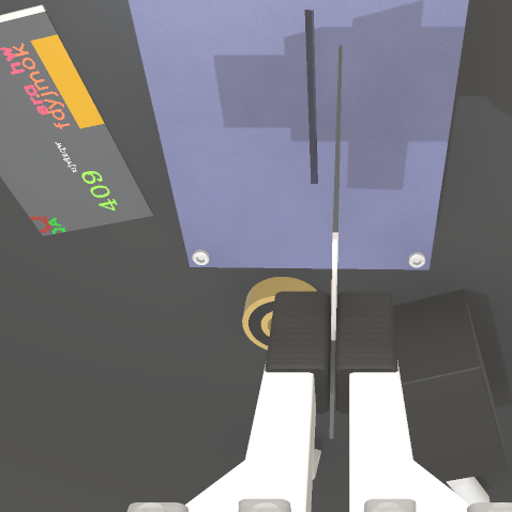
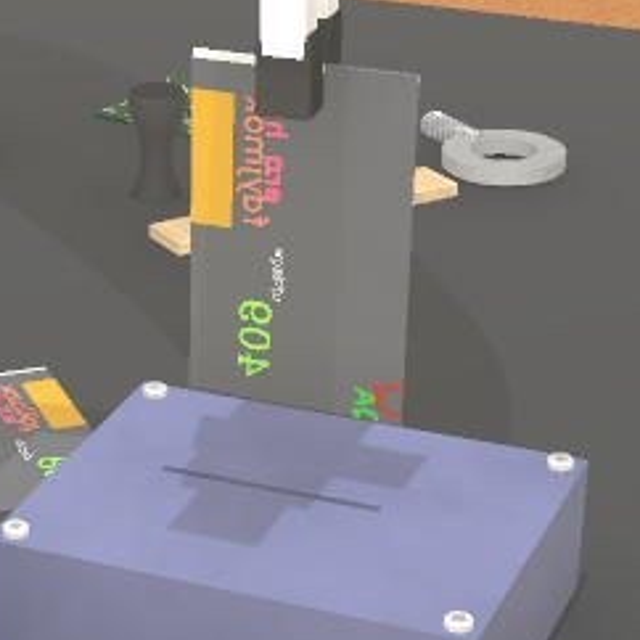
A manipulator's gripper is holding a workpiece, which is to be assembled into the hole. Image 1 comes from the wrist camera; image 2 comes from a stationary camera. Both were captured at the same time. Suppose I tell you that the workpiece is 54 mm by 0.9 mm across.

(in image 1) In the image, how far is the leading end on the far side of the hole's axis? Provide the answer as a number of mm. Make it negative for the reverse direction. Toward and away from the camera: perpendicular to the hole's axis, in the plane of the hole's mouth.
1.6
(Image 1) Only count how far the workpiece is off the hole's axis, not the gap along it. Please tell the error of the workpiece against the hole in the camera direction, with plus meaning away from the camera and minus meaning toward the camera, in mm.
+1.6 mm
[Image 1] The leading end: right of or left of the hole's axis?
Right
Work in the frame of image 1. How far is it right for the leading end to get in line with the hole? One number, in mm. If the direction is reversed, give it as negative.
-8.8
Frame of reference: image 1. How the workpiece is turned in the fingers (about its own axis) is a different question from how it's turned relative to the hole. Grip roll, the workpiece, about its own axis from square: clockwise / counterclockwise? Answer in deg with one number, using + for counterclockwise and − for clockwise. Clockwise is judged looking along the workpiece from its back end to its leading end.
-2
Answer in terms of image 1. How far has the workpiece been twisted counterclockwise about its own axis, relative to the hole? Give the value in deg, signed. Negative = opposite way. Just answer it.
-1
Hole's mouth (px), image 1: [312, 106]
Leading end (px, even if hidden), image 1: [338, 141]
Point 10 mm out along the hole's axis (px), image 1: [310, 120]
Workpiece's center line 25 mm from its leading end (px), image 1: [337, 185]
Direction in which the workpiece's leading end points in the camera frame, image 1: [0.00, -0.70, 0.72]
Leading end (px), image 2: [293, 405]
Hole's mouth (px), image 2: [269, 488]
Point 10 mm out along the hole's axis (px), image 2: [270, 451]
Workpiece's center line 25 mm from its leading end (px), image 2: [296, 310]
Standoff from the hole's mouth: 18.9 mm
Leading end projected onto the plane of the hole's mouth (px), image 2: [291, 475]
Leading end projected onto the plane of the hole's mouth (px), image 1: [339, 113]
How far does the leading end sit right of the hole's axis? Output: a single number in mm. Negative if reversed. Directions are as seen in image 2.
5.1
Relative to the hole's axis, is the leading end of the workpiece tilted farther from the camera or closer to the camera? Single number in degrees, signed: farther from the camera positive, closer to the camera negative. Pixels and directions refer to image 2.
0
